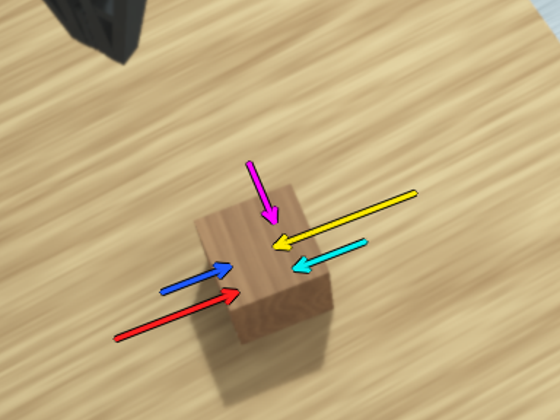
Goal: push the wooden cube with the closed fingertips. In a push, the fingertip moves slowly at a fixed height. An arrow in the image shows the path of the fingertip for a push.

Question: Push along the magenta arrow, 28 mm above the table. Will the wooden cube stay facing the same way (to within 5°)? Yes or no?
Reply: No
